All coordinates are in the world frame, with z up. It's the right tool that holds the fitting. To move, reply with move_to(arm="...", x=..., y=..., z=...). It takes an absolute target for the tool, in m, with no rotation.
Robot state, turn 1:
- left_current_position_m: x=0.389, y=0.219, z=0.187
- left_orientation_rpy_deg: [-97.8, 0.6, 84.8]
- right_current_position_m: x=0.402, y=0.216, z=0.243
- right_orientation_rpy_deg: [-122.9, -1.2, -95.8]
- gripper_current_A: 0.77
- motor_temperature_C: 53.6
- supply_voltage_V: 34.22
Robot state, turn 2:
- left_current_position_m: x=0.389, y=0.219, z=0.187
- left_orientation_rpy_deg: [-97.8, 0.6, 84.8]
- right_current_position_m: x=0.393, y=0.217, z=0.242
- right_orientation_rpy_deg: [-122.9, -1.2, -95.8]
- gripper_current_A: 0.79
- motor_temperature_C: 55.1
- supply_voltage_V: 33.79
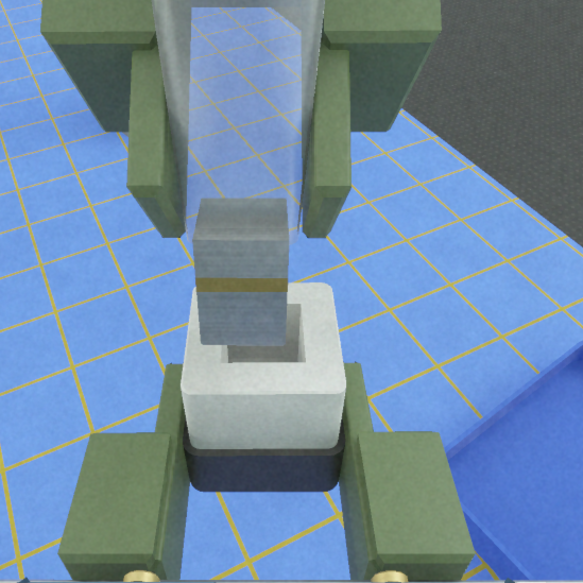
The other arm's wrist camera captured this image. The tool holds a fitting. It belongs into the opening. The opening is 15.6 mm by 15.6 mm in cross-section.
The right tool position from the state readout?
x=0.393, y=0.217, z=0.242

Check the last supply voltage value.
33.79 V

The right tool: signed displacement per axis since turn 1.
x=-0.009, y=0.001, z=-0.001
